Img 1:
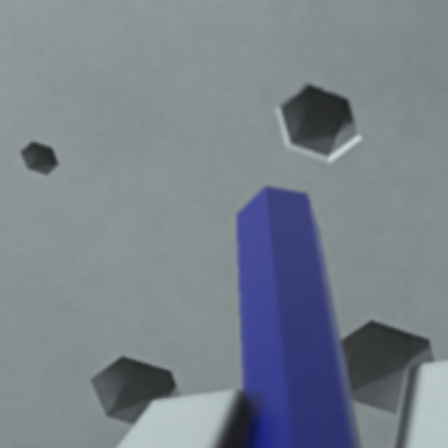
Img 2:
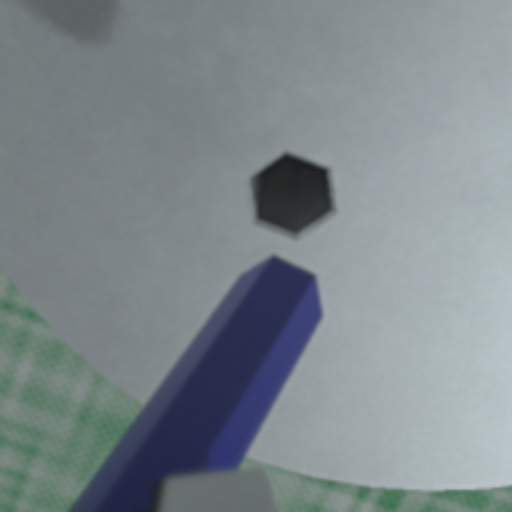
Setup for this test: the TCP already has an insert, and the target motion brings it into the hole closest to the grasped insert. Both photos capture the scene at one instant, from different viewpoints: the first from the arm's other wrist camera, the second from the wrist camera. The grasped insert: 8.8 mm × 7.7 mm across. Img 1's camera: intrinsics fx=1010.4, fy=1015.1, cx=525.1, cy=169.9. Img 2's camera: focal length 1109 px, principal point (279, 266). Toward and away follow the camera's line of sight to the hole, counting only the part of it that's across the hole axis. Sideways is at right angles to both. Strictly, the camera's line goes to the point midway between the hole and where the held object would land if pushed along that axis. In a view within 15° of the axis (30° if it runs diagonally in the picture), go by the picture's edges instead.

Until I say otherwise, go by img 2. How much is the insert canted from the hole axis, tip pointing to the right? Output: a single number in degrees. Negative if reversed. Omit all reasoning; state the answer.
17
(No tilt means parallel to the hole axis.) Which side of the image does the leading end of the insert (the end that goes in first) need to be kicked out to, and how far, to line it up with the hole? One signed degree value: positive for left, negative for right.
17°
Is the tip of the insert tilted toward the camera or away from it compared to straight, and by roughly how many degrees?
Toward the camera, 3°
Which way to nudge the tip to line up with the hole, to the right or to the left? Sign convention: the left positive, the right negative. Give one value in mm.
-0.6
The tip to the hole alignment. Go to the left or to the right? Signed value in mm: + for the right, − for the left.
0.6
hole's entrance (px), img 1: (318, 123)
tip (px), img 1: (278, 221)
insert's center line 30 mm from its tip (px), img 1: (298, 394)
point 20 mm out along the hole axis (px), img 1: (281, 202)
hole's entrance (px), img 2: (291, 196)
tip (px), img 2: (281, 295)
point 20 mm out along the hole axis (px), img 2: (288, 276)
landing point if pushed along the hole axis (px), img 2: (286, 196)
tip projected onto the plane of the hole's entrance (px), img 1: (322, 123)
